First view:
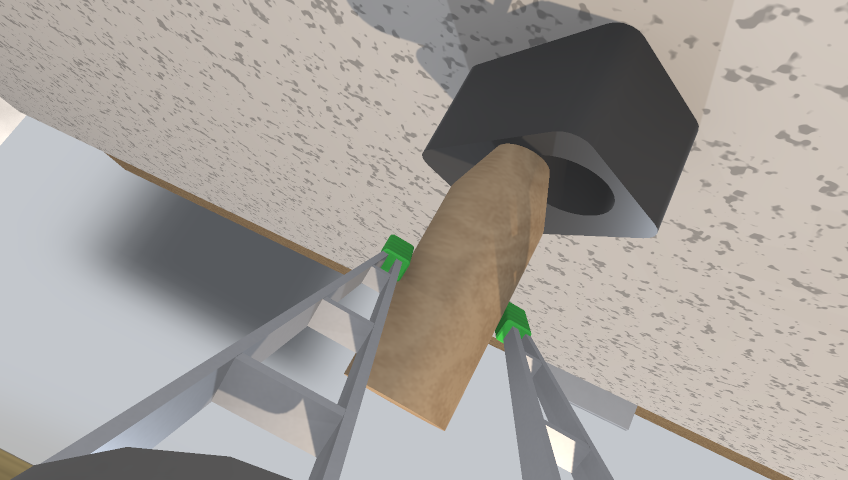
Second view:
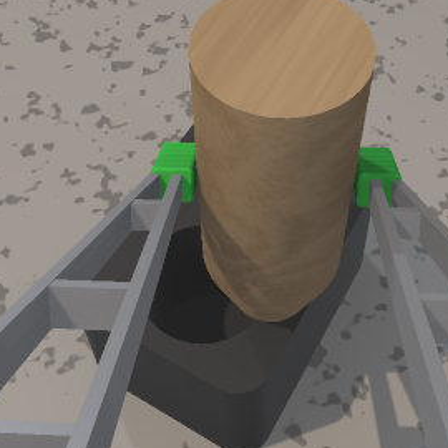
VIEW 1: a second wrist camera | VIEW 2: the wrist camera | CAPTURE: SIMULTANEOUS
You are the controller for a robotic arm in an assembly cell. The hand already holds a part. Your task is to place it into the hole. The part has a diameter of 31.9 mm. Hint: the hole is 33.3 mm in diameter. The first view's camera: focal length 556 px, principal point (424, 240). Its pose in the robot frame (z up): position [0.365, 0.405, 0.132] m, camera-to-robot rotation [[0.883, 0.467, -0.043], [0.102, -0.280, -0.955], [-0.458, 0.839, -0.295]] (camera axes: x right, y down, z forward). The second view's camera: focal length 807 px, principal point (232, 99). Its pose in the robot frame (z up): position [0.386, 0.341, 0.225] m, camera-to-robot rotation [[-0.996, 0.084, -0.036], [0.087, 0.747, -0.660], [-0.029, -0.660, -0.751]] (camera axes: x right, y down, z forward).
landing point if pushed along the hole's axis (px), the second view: (269, 289)
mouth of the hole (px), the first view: (564, 186)
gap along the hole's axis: 0.1 cm
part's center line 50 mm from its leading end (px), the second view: (275, 165)
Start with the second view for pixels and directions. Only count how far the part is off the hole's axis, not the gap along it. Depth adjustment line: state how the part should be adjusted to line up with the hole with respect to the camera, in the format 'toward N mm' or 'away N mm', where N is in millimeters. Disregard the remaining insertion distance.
away 3 mm
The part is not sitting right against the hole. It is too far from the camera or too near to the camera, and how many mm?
Too near to the camera, by 3 mm.
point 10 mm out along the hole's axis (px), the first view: (552, 212)
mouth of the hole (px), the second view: (204, 281)
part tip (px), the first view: (521, 162)
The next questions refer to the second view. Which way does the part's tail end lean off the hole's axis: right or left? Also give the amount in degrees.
right, 1°
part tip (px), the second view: (269, 286)
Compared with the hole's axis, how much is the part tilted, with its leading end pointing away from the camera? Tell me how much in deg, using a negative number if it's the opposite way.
0
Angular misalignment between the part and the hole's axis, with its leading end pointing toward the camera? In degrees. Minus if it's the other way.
0
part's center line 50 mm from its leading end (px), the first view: (450, 296)
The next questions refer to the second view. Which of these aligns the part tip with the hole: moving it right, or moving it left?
left
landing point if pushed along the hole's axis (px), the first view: (523, 159)
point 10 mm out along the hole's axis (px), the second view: (201, 261)
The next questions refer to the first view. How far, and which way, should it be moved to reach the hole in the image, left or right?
16 mm right
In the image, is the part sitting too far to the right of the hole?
No
